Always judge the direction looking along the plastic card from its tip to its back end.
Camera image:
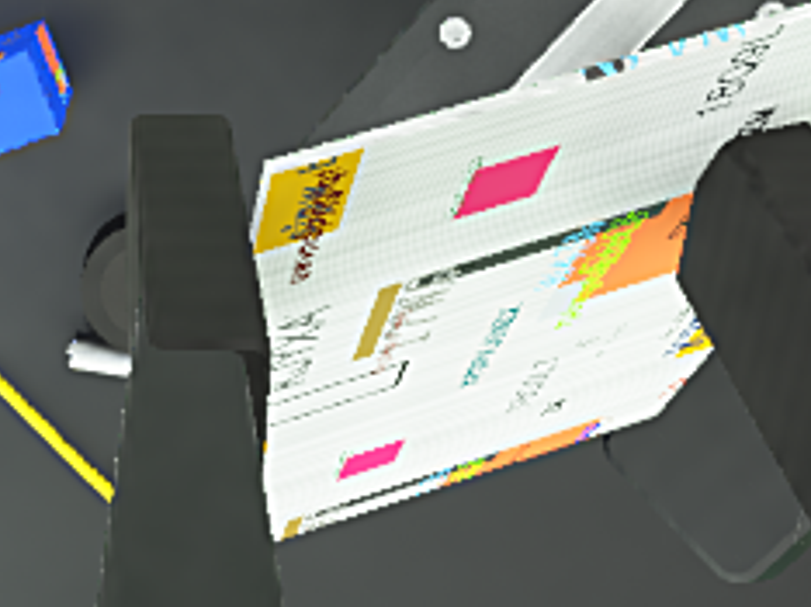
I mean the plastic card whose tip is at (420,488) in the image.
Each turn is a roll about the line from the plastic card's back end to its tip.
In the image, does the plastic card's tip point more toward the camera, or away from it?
away
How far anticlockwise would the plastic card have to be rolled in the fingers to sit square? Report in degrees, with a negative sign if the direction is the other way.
18
